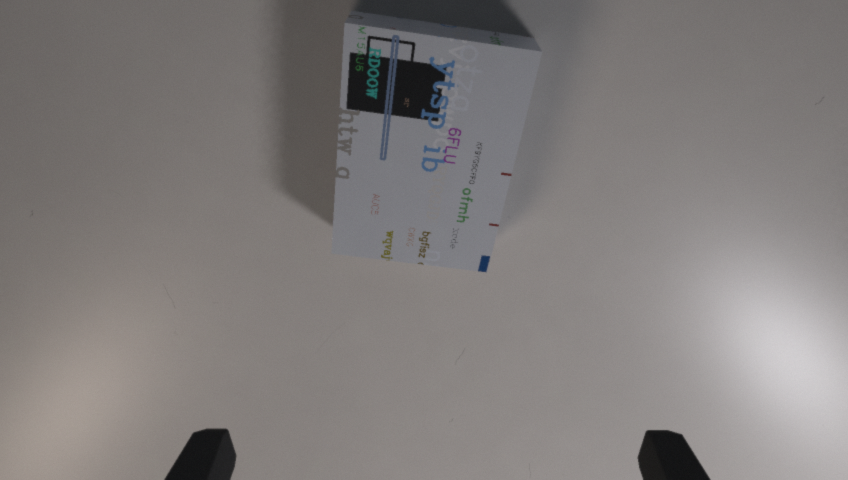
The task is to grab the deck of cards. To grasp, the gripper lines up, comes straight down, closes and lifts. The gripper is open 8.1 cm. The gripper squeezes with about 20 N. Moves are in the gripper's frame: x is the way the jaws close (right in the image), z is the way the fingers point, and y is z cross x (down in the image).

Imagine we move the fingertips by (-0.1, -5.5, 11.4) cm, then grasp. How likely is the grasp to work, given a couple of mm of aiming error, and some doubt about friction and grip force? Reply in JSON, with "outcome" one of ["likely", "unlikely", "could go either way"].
{"outcome": "unlikely"}

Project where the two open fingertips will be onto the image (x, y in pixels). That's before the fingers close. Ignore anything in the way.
(300, 23) and (559, 21)

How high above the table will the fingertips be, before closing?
0.9 cm
